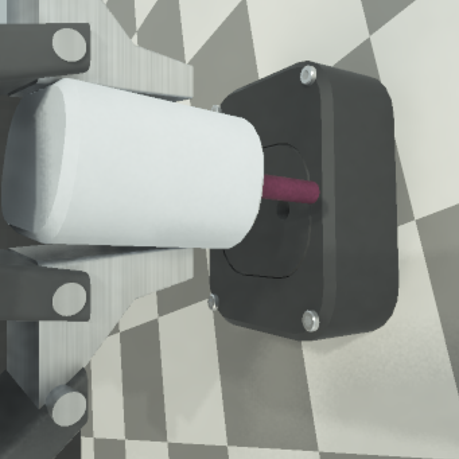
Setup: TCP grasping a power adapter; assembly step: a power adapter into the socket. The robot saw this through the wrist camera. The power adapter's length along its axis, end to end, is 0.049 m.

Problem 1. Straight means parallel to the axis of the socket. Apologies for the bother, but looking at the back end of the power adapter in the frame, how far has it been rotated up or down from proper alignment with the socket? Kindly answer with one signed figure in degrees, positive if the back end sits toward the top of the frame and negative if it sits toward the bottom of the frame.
+3°
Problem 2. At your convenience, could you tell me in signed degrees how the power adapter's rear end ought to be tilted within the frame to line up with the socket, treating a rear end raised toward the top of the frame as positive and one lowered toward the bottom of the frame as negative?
-3°
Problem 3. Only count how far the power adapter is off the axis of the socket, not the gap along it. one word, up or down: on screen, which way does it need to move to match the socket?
down
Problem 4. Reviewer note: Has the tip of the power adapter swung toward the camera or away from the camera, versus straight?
The tip has swung 4° away from the camera.
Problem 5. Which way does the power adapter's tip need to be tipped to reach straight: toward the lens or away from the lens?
Toward the lens, by 4°.
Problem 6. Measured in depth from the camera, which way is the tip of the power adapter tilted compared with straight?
Away from the camera
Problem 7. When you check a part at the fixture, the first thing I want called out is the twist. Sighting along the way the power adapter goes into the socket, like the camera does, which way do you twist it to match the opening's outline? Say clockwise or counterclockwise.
counterclockwise
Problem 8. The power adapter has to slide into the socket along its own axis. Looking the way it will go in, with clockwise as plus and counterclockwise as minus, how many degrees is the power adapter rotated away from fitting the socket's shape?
+6°
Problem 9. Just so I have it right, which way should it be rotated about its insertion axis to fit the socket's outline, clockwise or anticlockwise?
Anticlockwise
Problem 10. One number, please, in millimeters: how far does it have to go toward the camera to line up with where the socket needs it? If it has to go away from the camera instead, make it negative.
-19.7 mm
